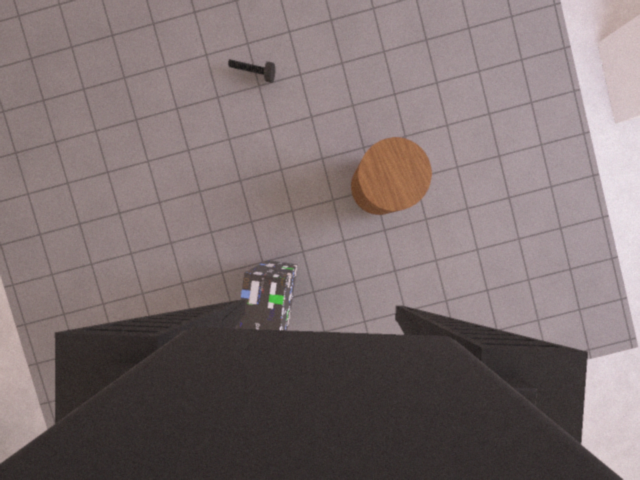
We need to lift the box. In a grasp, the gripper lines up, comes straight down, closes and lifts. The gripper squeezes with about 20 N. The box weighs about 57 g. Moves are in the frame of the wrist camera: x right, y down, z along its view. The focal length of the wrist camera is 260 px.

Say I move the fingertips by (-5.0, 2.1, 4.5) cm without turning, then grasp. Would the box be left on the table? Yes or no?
Yes
